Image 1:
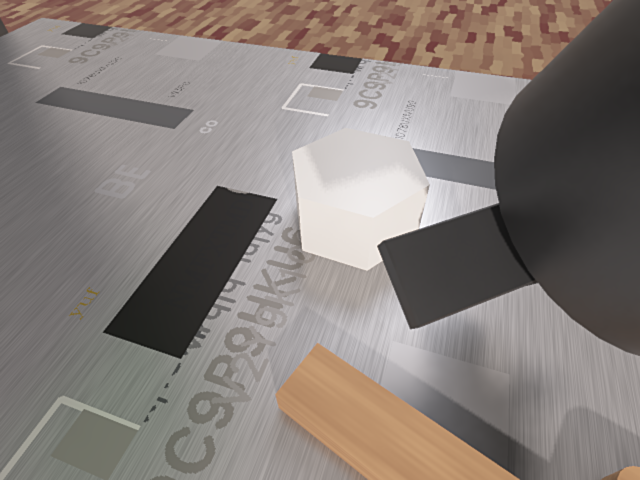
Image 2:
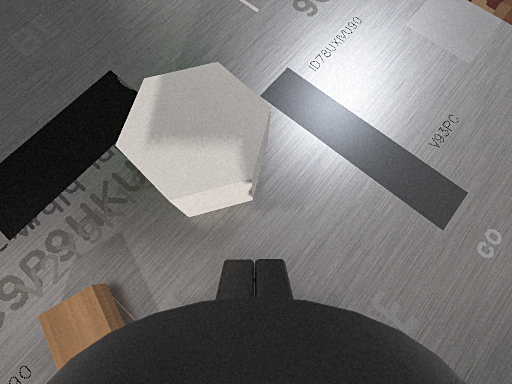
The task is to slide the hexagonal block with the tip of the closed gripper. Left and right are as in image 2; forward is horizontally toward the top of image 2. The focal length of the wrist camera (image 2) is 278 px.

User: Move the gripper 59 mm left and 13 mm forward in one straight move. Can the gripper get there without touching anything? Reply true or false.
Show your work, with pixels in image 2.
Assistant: Path of the gripper's tip: [254, 279] to [121, 249]
Height above the table: 26 mm to 26 mm
Nothing is in the way.
Answer: true

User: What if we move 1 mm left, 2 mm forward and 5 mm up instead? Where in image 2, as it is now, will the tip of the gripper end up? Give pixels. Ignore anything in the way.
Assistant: [252, 275]

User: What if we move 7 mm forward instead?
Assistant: [254, 263]
